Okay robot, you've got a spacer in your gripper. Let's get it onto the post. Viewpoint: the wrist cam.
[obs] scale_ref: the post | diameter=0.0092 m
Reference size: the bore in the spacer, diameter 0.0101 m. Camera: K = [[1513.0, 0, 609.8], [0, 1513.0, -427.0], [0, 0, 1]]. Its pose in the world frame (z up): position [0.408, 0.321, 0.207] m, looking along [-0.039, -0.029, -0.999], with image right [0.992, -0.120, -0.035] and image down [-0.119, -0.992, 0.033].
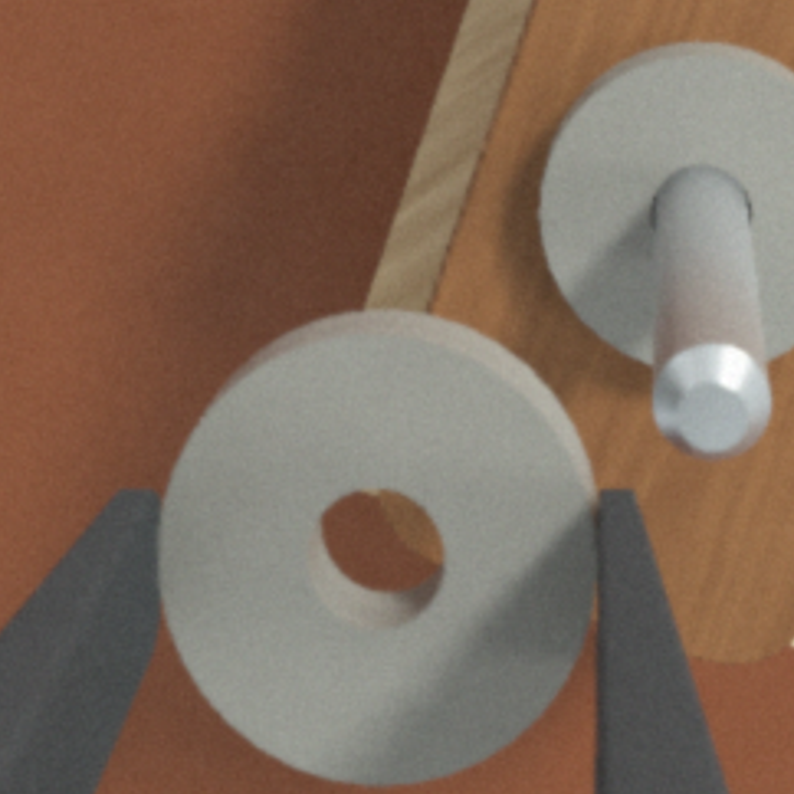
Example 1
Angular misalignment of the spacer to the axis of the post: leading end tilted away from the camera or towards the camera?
Away
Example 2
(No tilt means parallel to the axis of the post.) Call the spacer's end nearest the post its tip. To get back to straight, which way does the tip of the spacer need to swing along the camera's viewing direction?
Toward the camera
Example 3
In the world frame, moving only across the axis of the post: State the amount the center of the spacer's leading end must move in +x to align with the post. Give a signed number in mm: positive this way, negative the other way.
25
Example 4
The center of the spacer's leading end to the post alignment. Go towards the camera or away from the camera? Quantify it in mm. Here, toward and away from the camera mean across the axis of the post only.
Towards, 9 mm
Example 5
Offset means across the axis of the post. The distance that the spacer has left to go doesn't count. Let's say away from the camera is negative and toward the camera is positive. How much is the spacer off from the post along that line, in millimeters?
-9 mm
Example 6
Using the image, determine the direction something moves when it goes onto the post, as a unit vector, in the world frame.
[0.00, 0.00, -1.00]
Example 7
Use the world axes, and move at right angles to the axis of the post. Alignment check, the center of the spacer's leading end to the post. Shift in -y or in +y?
+y
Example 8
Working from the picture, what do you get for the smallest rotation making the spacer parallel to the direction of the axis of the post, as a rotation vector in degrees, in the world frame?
[4, 0, 0]
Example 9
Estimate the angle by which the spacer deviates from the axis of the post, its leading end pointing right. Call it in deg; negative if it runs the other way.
1
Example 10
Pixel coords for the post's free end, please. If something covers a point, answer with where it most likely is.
(712,416)
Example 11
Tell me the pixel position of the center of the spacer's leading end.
(387,524)
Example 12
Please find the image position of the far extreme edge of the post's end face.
(708,451)
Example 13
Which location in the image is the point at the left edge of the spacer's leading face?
(178,493)
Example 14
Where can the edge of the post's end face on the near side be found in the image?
(716,382)
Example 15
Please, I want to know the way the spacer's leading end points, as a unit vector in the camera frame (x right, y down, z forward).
[0.04, 0.03, 1.00]
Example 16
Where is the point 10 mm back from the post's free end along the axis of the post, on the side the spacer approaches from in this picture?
(717,501)
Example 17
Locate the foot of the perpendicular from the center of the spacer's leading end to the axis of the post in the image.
(714,446)
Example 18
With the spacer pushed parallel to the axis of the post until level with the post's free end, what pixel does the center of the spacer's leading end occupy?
(395,492)
